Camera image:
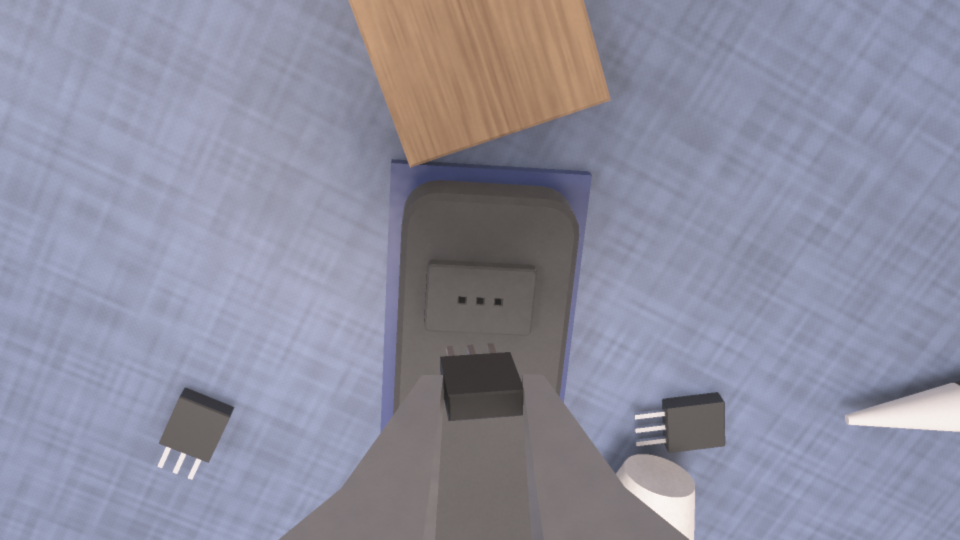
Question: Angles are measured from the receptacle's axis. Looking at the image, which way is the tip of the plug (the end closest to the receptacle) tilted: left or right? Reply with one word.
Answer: left
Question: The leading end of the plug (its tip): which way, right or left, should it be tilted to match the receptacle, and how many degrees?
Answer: Right, 5°
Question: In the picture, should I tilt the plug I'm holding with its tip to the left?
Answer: No
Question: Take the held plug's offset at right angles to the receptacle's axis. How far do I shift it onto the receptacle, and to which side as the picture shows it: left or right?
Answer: 2.7 mm to the right
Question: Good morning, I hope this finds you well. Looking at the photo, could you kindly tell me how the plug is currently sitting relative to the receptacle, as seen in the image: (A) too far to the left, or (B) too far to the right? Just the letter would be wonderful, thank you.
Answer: A
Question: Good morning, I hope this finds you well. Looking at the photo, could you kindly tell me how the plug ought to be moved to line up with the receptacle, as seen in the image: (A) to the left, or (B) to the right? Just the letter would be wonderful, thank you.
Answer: B
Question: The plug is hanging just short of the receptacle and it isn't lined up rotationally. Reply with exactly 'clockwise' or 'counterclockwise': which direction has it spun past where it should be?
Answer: counterclockwise
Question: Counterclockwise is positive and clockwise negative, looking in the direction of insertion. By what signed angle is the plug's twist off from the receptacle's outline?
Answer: +5°
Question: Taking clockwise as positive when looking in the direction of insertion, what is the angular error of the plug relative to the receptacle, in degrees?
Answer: -5°
